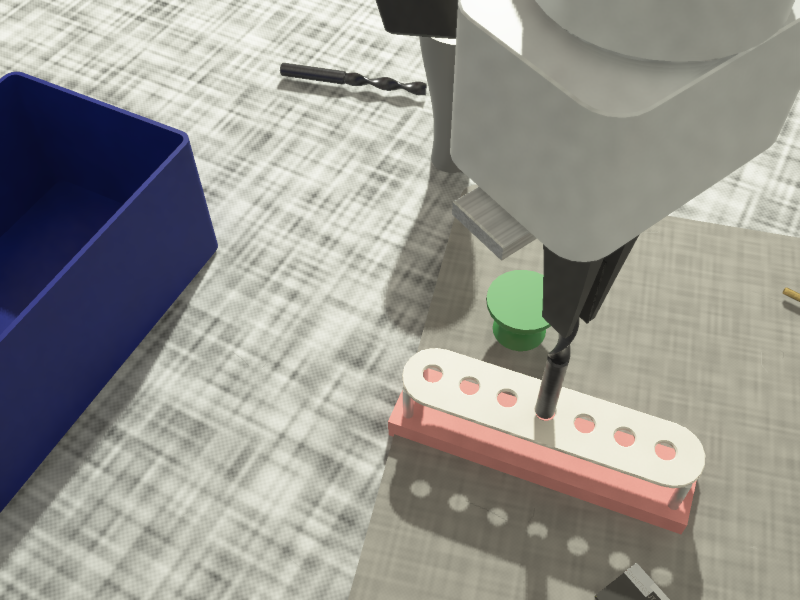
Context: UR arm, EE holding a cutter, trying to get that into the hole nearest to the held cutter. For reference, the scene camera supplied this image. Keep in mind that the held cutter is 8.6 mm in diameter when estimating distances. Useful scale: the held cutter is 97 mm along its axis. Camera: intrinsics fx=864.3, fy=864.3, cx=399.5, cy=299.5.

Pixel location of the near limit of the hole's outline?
x=543, y=419
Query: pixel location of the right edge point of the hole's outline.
x=555, y=413
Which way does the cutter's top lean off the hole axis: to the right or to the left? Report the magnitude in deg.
0°
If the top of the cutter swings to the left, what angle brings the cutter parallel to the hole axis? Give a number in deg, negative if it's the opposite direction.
0
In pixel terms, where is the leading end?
x=544, y=411
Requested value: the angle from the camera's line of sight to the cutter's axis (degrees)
30
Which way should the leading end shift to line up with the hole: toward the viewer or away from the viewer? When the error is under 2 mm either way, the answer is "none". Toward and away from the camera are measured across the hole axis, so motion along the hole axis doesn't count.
none
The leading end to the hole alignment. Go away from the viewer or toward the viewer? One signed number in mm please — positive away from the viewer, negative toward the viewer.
1.3
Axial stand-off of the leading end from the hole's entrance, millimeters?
1.7 mm
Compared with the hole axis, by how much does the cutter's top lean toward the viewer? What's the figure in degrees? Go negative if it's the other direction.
1
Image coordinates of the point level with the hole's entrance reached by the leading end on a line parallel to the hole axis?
x=544, y=413
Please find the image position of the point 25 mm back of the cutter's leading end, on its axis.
x=552, y=381
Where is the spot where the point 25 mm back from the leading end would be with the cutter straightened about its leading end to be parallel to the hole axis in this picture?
x=552, y=380
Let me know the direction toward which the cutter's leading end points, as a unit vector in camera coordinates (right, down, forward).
[0.01, 0.59, 0.81]
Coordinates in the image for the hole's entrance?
x=545, y=410
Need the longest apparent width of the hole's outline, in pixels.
21
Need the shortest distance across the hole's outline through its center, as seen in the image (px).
17
